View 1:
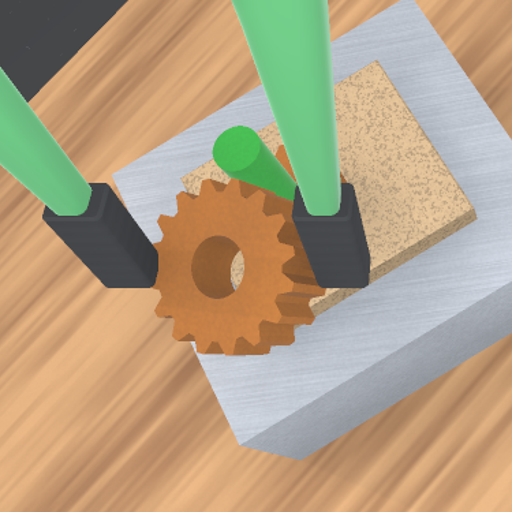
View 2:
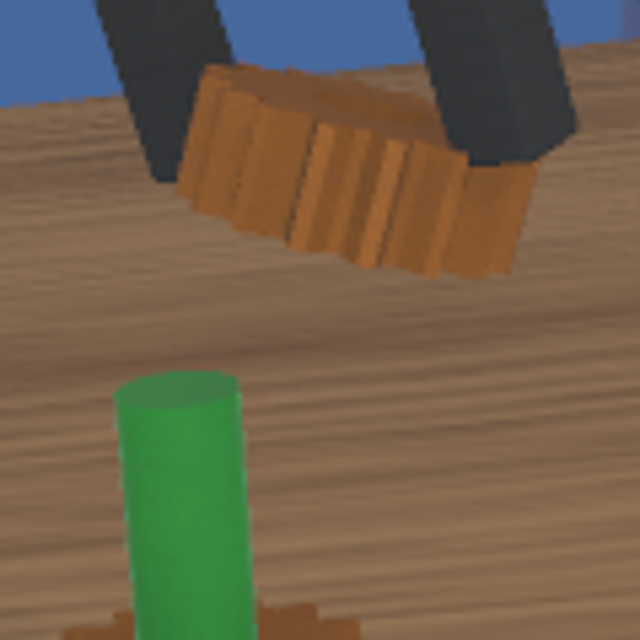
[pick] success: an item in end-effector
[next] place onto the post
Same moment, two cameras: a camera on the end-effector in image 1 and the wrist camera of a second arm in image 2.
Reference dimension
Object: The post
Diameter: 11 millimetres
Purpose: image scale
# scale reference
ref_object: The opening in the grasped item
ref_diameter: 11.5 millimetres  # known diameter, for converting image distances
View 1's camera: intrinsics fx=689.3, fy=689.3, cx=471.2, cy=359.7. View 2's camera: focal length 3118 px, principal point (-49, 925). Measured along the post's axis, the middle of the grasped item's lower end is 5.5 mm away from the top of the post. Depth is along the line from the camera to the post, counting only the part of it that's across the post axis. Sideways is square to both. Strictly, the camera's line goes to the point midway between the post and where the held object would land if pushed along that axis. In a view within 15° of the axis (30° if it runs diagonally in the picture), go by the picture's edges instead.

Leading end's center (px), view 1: (255, 273)
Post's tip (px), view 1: (236, 148)
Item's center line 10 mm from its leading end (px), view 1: (222, 267)
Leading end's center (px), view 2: (342, 228)
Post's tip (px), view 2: (176, 389)
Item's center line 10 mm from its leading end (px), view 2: (370, 122)
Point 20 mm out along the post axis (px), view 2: (158, 159)
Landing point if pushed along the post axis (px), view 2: (345, 285)
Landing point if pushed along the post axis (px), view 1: (266, 282)

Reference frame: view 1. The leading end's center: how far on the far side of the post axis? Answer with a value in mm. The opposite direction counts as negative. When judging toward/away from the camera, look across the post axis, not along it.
-29

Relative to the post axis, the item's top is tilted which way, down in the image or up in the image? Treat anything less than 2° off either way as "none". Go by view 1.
Down
